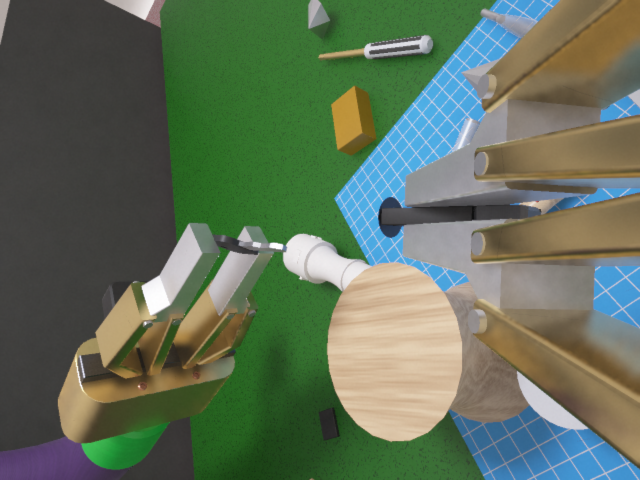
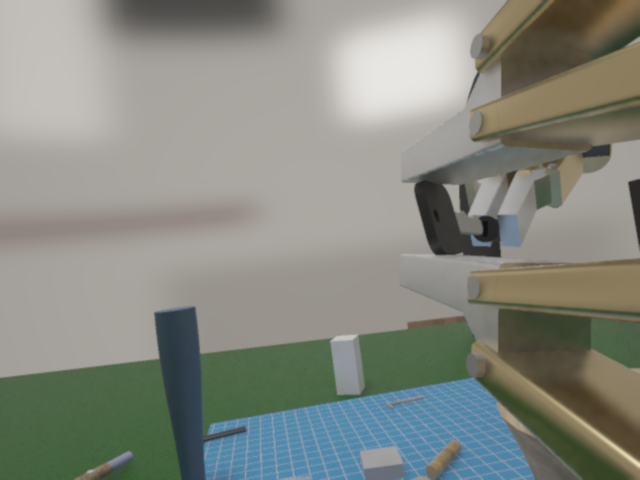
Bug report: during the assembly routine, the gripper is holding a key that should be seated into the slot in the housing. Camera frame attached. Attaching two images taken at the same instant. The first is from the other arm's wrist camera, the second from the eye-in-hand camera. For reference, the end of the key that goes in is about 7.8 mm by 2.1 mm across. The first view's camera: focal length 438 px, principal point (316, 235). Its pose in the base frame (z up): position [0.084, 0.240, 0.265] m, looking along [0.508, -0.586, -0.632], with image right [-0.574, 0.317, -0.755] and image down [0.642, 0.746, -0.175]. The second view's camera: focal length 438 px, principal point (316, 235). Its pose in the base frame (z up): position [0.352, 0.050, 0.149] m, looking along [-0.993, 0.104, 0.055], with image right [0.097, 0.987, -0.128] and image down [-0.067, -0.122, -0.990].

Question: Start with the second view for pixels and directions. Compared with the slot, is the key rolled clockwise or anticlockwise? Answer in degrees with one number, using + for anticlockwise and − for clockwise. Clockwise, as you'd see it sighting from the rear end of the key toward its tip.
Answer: 17

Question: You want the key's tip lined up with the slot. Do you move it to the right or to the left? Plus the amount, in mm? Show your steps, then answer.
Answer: Tip at (478, 224), slot at (485, 229)
Gap along the axis ≈ 57.1 mm
Pushed straight in, it lands at (512, 230)
Its miss has a component of 27.2 px to the right
Scale that way ≈ 2.12 px/mm
Offset = 27.2 / 2.12 = 12.8 mm
=> 12.8 mm left

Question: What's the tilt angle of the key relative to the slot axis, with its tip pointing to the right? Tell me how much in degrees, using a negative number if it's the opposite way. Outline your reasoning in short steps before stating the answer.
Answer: Tip at (478, 224)
50 mm back along its center line: (430, 217)
If it were straight, that would be at (428, 216)
The difference has a component of 1.2 px to the right
At about 3.31 px/mm, that's 1.2 / 3.31 = 0.4 mm
Its rear end leans asin(0.4 / 50) = 0° that way
=> 0

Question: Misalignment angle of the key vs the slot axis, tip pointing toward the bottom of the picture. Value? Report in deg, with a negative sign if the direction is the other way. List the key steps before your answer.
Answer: Tip at (478, 224)
50 mm back along its center line: (430, 217)
If it were straight, that would be at (428, 216)
The difference has a component of 0.8 px toward the bottom of the picture
At about 3.44 px/mm, that's 0.8 / 3.44 = 0.2 mm
Its rear end leans asin(0.2 / 50) = 0° that way
=> 0

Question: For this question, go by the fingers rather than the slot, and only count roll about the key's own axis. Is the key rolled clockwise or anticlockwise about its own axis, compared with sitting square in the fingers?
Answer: anticlockwise

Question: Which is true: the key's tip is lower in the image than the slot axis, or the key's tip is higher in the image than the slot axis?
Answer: lower

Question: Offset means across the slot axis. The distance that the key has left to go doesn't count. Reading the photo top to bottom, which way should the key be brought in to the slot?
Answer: Toward the top

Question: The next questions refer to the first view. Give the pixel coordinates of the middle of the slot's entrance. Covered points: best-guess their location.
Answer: (391, 217)

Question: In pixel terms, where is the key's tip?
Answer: (284, 247)

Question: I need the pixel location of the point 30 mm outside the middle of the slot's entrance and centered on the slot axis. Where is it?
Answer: (328, 217)

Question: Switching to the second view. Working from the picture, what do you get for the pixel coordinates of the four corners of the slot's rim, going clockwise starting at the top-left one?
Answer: (483, 221), (487, 221), (487, 237), (482, 236)

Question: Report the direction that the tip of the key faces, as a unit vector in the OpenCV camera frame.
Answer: [0.58, 0.03, 0.81]

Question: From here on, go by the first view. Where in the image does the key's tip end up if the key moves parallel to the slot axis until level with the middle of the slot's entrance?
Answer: (391, 255)

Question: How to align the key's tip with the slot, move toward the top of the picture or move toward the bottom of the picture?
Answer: up
